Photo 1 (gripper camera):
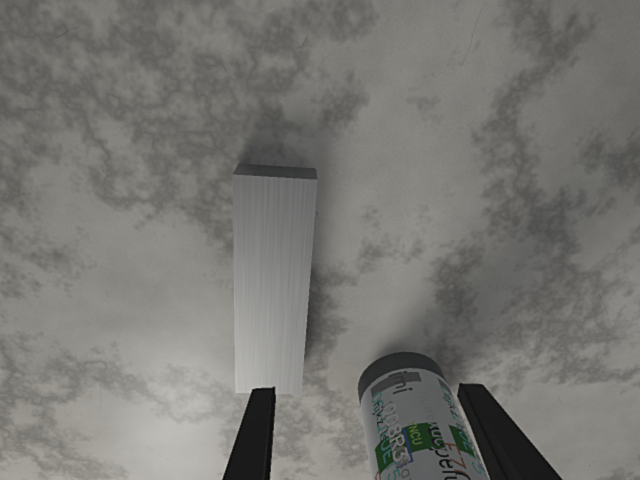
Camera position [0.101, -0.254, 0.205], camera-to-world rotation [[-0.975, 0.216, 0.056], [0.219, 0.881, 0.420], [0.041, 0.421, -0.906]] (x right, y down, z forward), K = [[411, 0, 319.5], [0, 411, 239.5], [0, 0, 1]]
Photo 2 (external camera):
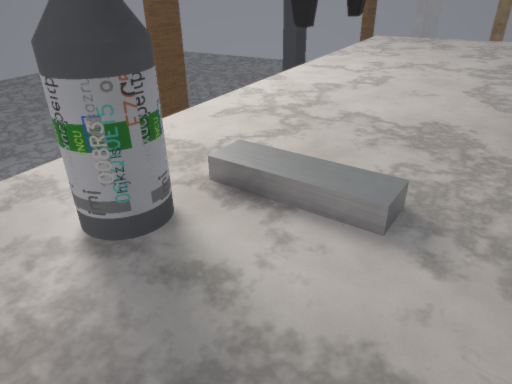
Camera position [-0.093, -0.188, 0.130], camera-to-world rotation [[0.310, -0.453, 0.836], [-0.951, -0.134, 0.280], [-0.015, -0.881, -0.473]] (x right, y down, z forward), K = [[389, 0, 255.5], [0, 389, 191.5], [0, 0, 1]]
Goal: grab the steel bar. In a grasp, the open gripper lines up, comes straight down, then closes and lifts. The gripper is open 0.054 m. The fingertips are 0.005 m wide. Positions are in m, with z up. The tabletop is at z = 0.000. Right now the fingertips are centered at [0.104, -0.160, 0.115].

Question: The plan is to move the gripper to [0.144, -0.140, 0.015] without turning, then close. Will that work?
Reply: Yes.
